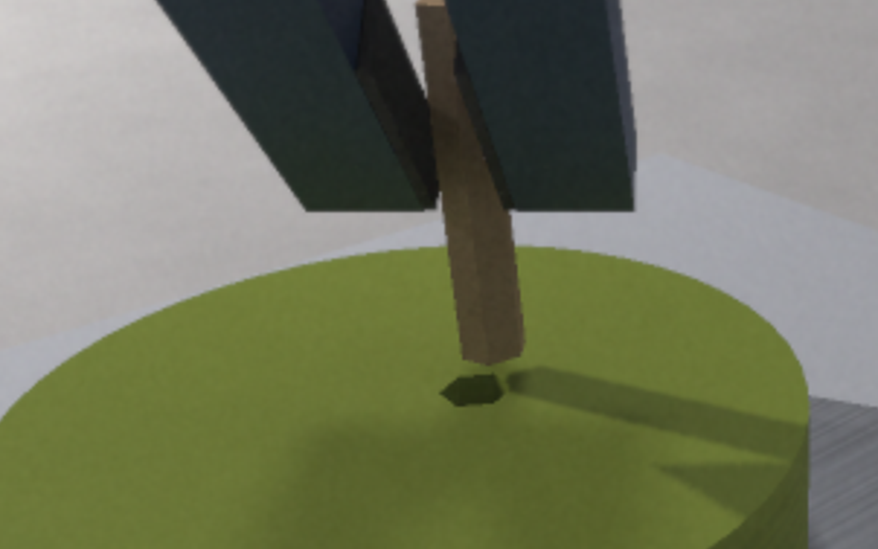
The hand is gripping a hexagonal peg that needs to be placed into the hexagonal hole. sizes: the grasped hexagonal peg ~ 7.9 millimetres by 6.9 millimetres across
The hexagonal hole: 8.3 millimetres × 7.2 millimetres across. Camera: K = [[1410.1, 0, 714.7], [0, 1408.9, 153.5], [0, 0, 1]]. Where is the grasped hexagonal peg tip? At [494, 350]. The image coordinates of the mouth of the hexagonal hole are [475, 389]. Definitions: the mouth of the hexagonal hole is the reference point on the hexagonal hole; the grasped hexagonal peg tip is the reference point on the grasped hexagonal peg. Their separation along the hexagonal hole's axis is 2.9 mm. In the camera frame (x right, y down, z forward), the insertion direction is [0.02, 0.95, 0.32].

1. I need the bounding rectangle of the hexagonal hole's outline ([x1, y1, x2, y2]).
[441, 374, 510, 406]
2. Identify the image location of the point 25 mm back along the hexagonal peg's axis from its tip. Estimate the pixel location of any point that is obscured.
[469, 148]
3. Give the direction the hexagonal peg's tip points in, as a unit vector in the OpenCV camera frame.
[0.06, 0.94, 0.33]
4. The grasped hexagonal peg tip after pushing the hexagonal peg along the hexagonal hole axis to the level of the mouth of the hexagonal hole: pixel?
[495, 372]
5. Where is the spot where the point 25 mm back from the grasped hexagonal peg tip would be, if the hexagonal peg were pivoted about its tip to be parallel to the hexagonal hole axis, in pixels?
[478, 147]
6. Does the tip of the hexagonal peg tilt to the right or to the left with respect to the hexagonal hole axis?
right
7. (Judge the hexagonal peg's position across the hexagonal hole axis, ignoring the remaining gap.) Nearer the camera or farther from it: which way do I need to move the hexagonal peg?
Nearer the camera.
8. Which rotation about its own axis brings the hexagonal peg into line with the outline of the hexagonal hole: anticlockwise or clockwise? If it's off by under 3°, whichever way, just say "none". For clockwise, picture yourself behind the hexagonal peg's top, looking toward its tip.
clockwise
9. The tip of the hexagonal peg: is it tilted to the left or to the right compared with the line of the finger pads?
right
